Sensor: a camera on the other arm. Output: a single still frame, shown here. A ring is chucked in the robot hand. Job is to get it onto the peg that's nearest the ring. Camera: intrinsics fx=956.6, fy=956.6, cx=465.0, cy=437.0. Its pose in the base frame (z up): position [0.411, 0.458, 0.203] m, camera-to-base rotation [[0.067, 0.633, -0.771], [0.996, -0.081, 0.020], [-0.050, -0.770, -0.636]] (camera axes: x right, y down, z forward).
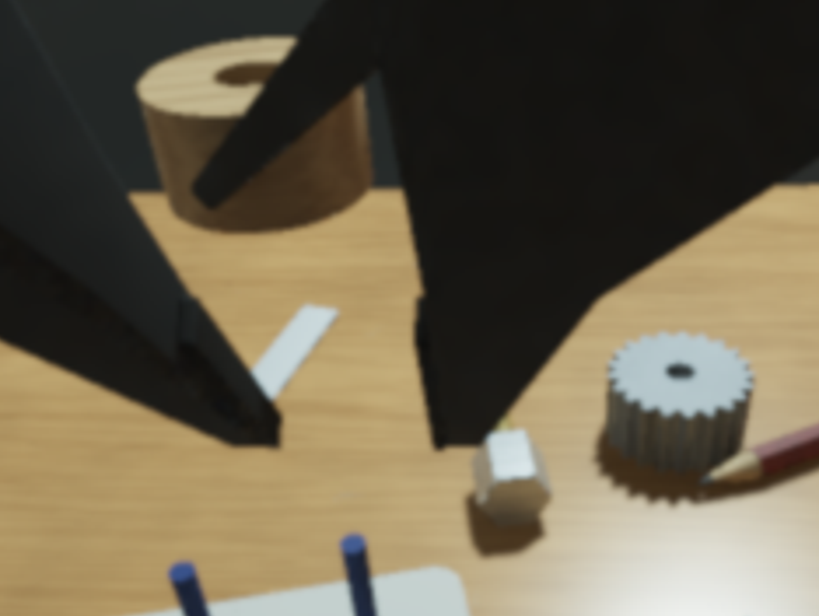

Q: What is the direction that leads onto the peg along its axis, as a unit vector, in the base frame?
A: [0.00, 0.00, -1.00]

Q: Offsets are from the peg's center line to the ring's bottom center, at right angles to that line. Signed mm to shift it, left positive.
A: -3.0 mm

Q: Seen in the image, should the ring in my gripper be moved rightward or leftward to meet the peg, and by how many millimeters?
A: Rightward, 3.0 mm

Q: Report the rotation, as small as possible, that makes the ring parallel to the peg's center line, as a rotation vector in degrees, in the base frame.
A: [0, 0, 0]

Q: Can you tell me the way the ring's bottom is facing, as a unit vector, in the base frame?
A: [0.00, 0.00, -1.00]

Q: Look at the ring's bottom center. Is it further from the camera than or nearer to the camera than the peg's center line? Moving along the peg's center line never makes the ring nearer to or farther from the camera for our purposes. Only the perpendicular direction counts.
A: Further
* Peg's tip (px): (352, 542)
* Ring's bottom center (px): (271, 187)
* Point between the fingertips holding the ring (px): (256, 139)
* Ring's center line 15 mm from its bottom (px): (255, 104)
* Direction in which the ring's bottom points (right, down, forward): [0.05, 0.77, 0.64]
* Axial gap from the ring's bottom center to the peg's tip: 86.2 mm
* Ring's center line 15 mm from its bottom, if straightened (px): (255, 104)
